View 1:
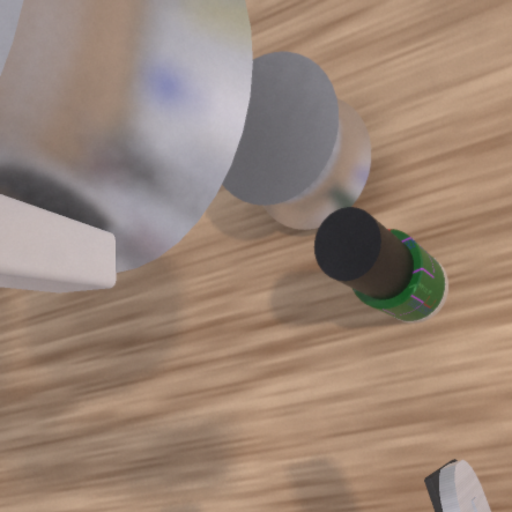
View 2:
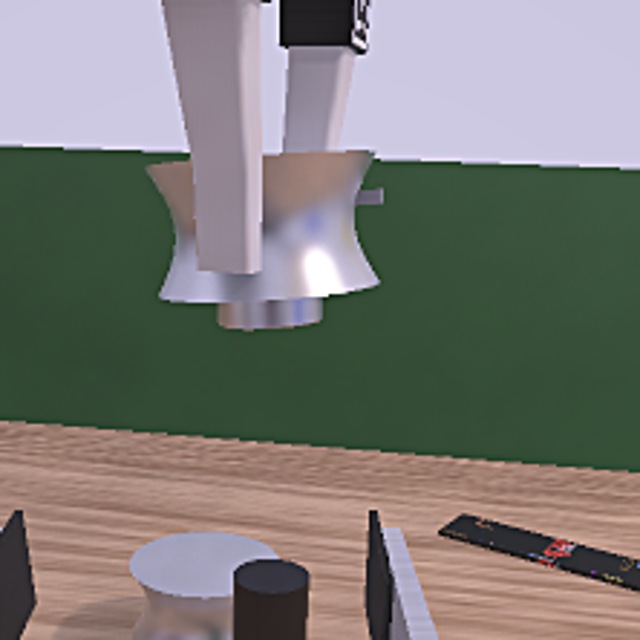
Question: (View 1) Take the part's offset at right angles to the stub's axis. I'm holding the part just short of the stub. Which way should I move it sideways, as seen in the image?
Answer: Right.
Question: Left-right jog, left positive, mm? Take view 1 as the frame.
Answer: -2.8 mm
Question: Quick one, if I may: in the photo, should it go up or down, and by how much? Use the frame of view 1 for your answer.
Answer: Down, 1.4 mm
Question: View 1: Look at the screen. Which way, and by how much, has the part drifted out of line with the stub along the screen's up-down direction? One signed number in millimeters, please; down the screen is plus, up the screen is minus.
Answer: -1.4 mm
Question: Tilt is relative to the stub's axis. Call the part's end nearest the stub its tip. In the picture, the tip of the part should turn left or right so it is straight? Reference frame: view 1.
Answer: left
